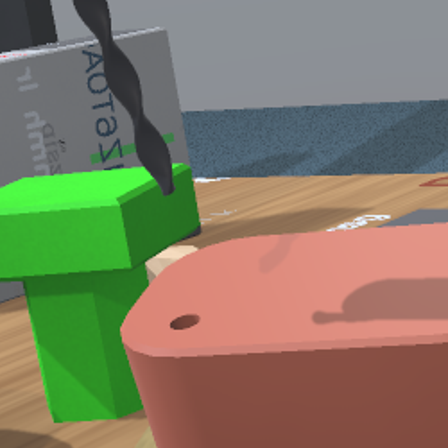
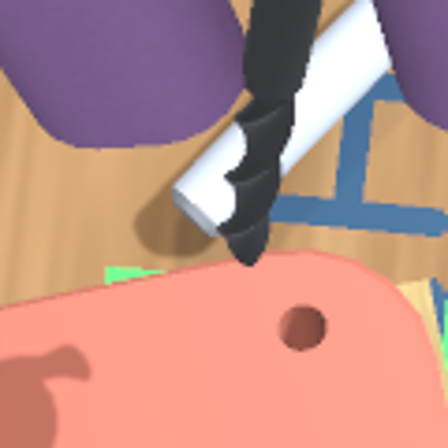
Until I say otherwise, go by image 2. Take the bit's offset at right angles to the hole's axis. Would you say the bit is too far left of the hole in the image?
Yes
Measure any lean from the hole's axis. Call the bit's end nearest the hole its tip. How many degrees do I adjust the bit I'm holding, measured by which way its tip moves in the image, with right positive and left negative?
9°
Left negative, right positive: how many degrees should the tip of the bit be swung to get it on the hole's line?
9°
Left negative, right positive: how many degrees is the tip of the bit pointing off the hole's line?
-9°
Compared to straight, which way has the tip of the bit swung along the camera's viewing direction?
Away from the camera
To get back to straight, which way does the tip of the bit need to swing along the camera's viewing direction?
Toward the camera
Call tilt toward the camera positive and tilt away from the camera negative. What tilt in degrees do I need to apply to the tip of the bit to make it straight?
+4°
